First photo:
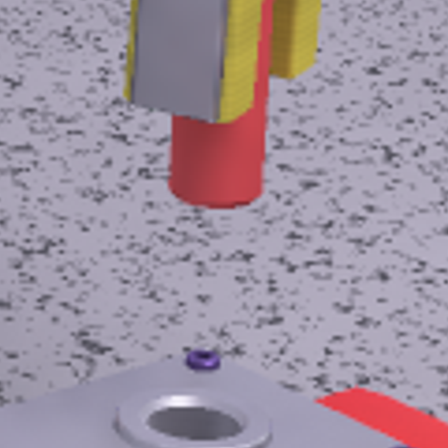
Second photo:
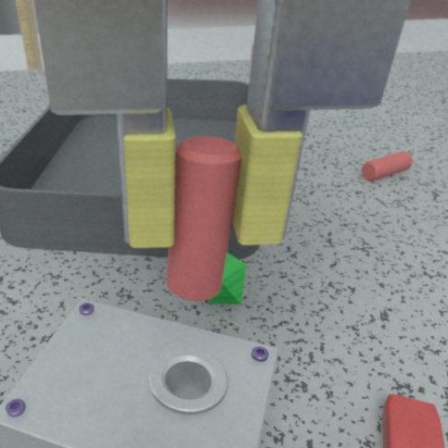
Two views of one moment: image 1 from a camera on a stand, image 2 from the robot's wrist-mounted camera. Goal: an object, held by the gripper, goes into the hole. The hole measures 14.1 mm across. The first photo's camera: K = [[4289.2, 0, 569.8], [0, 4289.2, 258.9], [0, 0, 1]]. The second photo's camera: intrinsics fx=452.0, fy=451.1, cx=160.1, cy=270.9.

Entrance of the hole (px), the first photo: [194, 417]
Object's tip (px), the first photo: [215, 198]
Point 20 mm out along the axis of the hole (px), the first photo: [205, 295]
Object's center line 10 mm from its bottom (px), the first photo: [218, 132]
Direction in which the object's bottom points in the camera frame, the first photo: [-0.08, 0.96, 0.29]
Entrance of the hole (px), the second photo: [188, 376]
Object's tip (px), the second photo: [193, 287]
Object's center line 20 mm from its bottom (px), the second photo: [201, 217]
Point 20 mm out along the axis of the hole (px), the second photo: [190, 330]
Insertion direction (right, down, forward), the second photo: [0.01, 0.78, 0.62]
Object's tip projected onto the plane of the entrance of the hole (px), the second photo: [188, 376]
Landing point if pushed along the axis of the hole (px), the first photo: [194, 417]
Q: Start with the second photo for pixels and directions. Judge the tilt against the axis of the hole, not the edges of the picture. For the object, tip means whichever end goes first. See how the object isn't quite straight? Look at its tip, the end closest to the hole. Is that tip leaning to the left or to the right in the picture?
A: Left
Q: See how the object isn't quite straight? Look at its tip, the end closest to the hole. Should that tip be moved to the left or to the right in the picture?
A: Right
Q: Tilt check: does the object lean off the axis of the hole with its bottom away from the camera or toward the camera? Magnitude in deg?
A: Toward, 3.9°
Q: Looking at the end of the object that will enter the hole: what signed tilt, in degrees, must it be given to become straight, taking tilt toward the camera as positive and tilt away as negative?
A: -3.9°
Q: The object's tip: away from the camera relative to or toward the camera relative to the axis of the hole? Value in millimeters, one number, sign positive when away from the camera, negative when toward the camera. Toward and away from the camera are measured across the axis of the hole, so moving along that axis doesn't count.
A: 0.0
